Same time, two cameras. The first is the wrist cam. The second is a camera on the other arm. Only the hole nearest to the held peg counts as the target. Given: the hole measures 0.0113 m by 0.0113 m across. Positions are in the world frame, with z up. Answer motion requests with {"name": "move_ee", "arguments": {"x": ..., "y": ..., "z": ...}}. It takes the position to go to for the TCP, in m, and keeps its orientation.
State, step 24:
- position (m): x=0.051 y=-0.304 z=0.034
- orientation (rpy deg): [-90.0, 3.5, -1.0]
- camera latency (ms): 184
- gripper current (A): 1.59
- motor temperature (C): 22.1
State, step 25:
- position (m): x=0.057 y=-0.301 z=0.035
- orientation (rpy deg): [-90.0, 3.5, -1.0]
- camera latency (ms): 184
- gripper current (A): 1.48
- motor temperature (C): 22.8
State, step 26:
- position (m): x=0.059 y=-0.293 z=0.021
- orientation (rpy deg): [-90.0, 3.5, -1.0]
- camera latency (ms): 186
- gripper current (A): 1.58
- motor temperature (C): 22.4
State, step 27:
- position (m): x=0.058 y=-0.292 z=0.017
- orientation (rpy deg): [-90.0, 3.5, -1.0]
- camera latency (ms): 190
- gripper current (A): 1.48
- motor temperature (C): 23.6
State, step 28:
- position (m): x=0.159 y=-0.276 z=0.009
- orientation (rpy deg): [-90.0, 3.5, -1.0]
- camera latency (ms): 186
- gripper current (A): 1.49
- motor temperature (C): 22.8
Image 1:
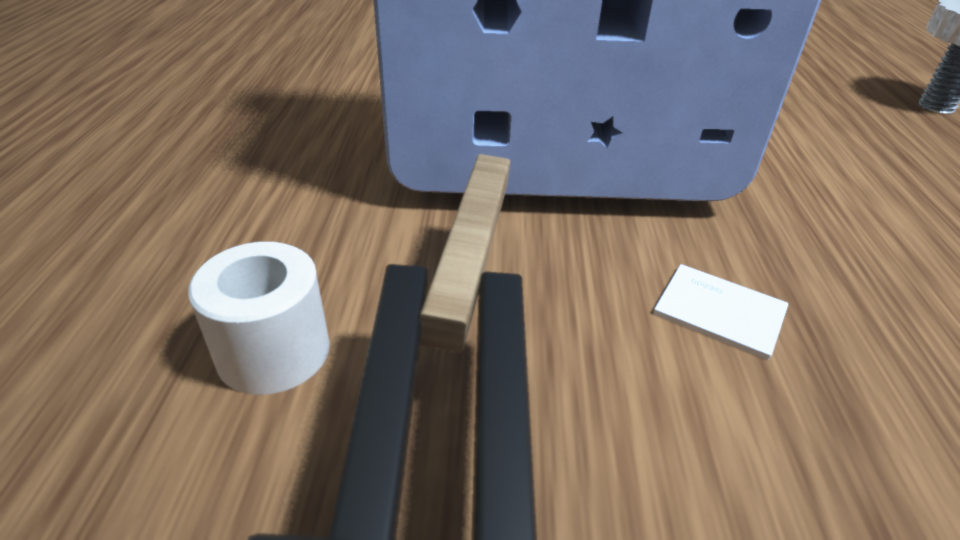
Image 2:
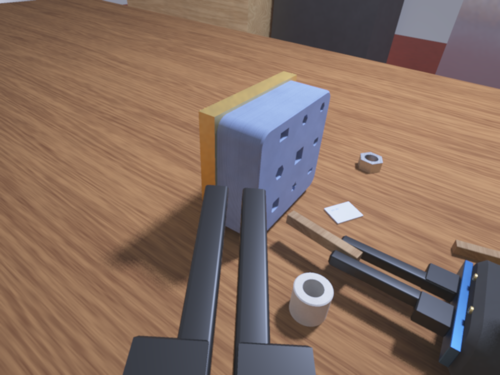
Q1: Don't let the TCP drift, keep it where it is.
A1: {"name": "move_ee", "arguments": {"x": 0.159, "y": -0.276, "z": 0.009}}
